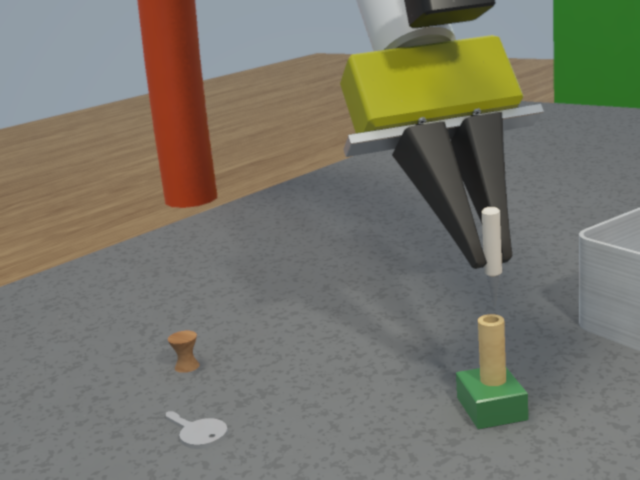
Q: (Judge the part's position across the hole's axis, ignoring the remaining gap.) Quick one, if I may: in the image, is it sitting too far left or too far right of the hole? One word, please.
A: right
